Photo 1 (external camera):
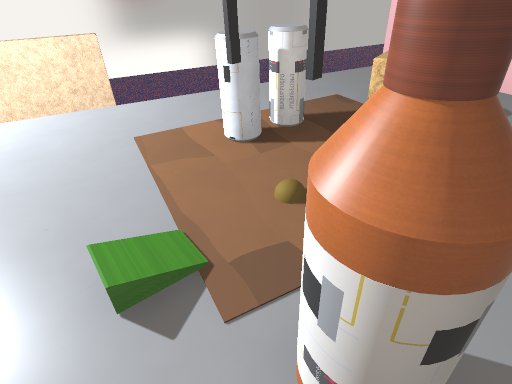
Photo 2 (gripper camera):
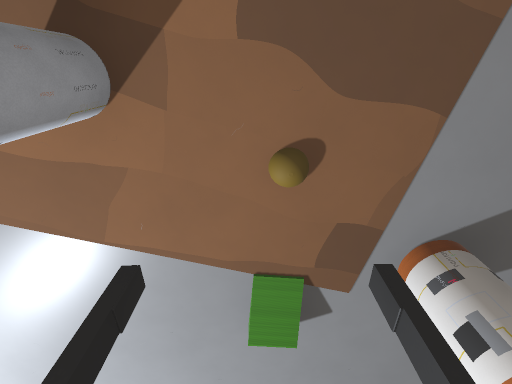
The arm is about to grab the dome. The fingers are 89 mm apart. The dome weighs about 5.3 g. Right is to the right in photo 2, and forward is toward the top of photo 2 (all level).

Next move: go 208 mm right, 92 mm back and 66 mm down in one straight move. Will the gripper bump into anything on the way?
Yes.
